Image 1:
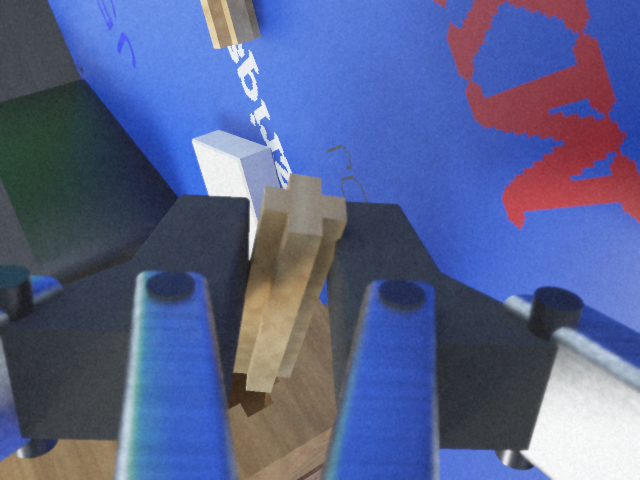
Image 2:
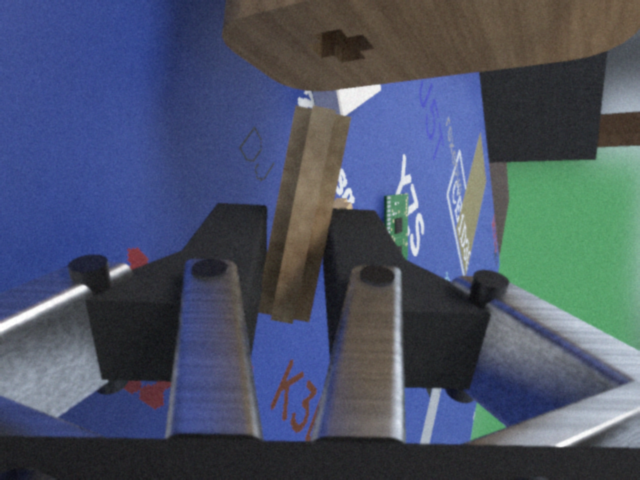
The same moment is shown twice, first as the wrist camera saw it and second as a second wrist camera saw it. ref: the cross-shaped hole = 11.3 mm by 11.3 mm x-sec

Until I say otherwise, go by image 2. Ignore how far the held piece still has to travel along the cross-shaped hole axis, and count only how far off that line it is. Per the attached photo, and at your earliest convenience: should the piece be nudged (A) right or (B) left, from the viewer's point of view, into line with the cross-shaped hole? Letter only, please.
A
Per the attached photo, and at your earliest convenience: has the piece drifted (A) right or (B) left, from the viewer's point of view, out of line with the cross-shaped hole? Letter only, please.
B
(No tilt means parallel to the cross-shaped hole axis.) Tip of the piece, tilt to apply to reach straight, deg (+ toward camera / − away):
-8.0°
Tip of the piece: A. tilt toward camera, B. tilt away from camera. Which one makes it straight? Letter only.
B
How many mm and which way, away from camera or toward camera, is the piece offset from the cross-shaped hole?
2 mm toward the camera.
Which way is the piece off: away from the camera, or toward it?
toward
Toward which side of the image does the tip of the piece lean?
Right
